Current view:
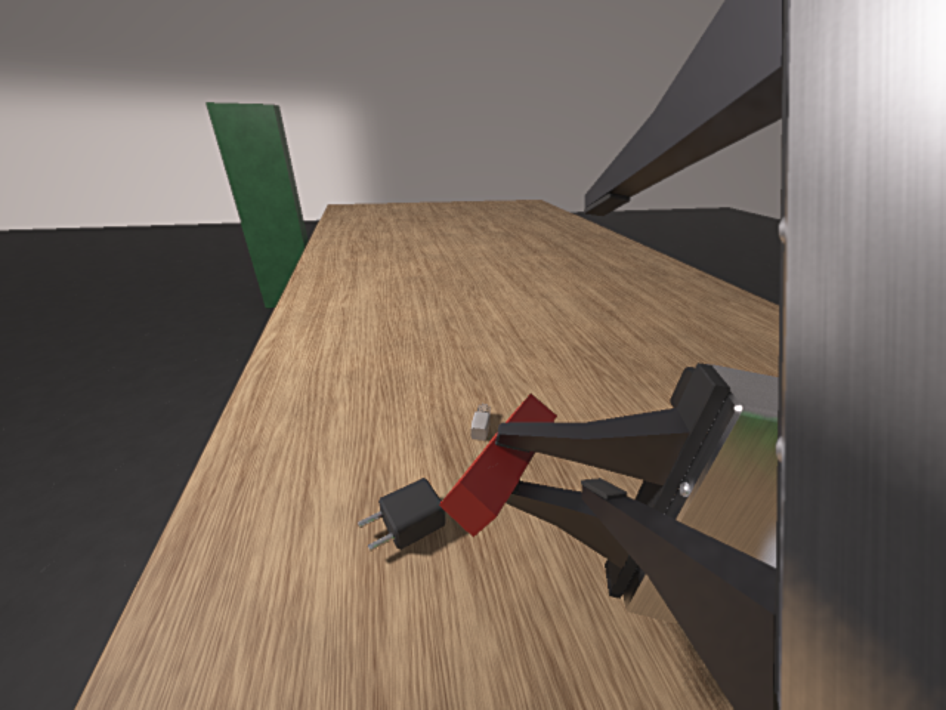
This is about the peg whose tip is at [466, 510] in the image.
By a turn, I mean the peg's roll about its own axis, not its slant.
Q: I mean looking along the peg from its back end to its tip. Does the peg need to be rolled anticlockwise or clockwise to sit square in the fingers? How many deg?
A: 24° clockwise
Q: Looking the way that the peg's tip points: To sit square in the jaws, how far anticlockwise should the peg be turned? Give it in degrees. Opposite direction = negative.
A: -24
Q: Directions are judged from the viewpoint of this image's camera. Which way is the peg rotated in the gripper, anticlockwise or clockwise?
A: clockwise
